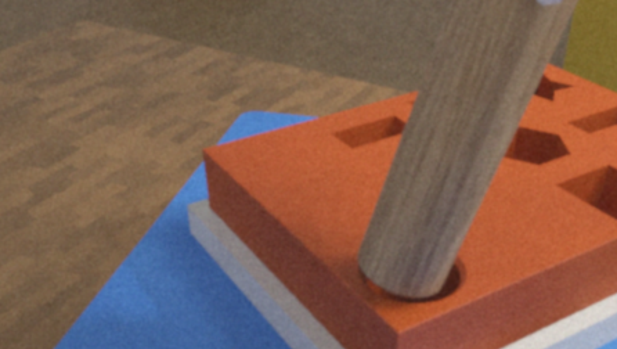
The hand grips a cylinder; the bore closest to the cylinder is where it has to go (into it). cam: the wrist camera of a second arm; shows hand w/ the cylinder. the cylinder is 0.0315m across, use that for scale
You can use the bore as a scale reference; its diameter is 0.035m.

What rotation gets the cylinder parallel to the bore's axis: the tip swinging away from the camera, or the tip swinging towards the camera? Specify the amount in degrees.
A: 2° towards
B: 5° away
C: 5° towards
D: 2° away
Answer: D
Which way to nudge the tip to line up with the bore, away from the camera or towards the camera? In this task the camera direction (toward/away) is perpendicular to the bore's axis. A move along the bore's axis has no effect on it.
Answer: away
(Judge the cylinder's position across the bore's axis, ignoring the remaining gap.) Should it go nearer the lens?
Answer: No
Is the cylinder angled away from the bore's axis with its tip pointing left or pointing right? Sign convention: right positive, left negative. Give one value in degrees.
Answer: -16
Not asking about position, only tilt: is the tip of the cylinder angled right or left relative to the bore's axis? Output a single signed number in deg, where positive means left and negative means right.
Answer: 16
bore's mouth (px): (412, 269)
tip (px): (398, 271)
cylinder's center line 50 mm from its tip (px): (451, 146)
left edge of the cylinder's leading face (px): (361, 260)
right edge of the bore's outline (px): (461, 272)
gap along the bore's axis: 0.40 cm
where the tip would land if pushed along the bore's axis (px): (397, 281)
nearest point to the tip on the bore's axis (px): (413, 260)
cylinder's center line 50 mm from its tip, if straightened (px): (406, 140)
